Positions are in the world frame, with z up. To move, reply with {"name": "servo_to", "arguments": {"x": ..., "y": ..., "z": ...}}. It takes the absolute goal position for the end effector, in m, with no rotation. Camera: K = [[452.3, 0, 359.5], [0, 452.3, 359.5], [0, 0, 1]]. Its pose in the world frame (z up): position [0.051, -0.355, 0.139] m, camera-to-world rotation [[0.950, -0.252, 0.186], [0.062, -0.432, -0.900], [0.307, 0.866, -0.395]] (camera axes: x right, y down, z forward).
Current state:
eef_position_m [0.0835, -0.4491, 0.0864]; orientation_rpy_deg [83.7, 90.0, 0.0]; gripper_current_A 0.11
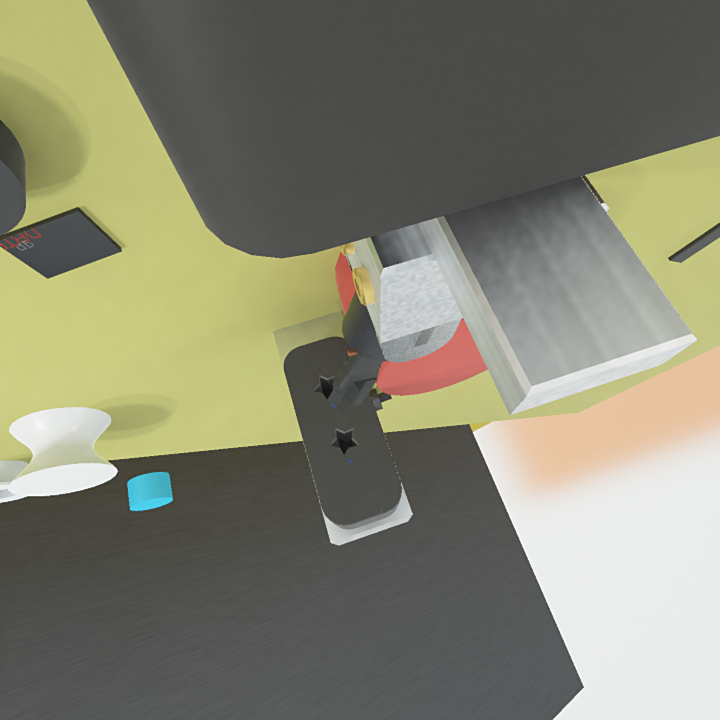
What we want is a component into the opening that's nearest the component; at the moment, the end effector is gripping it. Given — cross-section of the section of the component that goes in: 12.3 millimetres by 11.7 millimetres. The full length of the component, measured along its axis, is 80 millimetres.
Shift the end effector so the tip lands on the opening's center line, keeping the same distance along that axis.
{"name": "servo_to", "arguments": {"x": 0.0794, "y": -0.4496, "z": 0.0862}}
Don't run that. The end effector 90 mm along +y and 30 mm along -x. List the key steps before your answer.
Now at [0.0835, -0.4491, 0.0864]
Move by [-0.0300, 0.0900, 0.0000]
x: 0.0835 - 0.0300 = 0.0535
y: -0.4491 + 0.0900 = -0.3591
z: 0.0864 + 0.0000 = 0.0864
=> {"name": "servo_to", "arguments": {"x": 0.0535, "y": -0.3591, "z": 0.0864}}
